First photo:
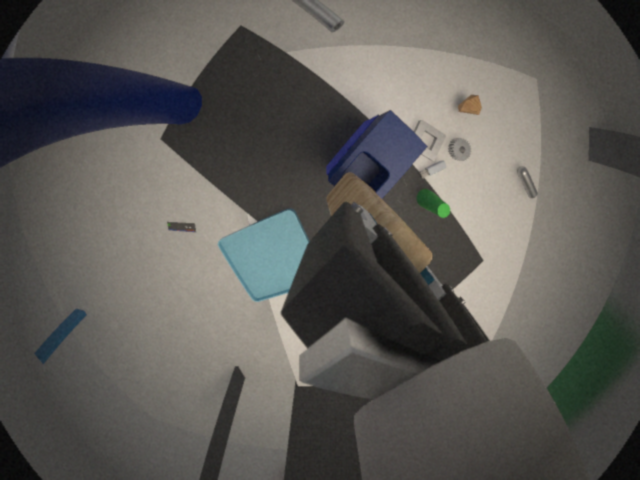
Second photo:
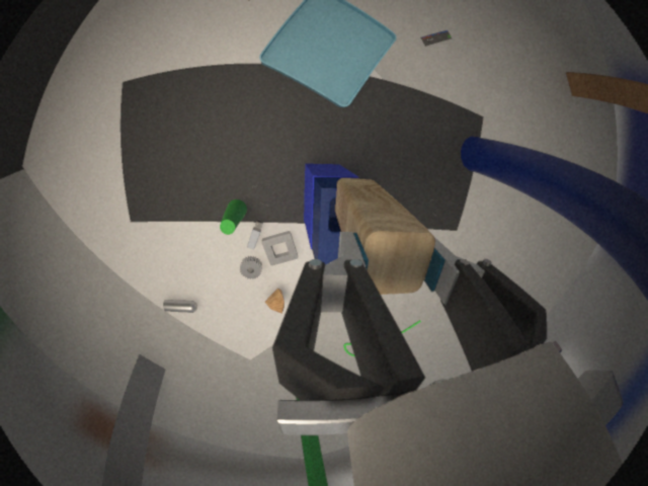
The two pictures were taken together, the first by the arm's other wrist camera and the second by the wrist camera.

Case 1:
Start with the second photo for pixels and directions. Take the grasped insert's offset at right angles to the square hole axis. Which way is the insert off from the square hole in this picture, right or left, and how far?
Right, 2.7 mm
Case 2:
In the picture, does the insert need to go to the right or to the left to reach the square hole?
It needs to go to the left.
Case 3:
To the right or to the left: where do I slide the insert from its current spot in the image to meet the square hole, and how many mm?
To the left, 2.7 mm
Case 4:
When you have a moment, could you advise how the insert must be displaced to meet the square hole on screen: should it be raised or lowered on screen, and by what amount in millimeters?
Lowered, 23.1 mm
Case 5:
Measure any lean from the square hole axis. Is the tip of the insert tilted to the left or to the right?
The tip is tilted to the right.
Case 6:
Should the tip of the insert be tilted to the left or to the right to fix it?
The tip should be tilted to the left.
